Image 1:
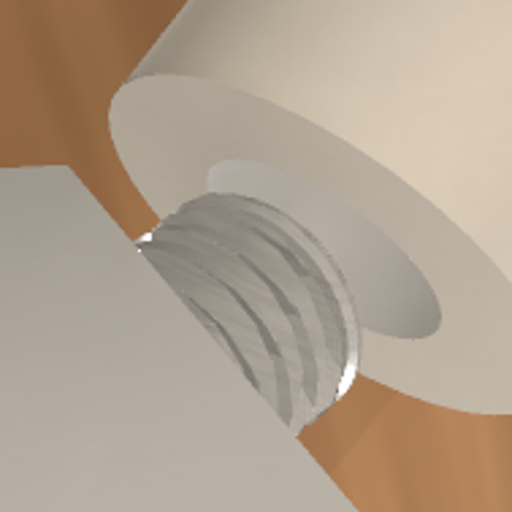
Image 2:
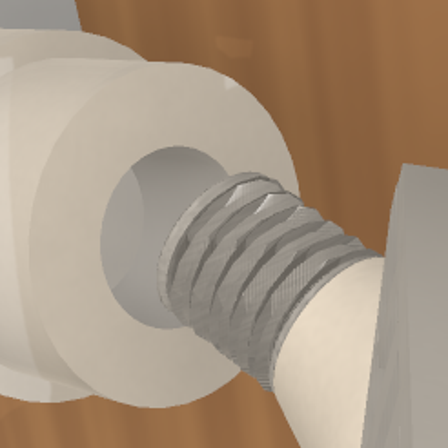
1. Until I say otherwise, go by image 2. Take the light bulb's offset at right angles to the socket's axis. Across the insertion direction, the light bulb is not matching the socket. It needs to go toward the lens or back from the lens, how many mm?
Toward the lens, 0.7 mm.
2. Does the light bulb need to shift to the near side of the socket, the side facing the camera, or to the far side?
near
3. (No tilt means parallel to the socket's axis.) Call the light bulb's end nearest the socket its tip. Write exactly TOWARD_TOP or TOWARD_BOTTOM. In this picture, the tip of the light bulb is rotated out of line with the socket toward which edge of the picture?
TOWARD_TOP
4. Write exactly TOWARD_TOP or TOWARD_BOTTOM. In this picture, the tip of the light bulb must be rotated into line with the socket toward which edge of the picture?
TOWARD_BOTTOM
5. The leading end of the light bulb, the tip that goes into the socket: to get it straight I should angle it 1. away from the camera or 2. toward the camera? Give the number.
1
